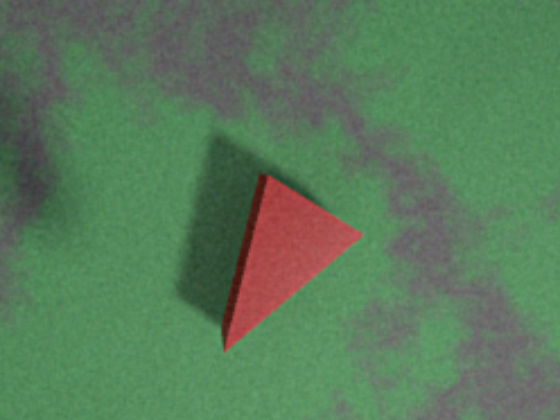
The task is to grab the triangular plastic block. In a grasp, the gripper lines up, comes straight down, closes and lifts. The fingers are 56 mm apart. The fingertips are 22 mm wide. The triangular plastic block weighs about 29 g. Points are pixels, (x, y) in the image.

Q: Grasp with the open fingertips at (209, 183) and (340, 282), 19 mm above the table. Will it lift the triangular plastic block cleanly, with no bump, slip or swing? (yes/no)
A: yes
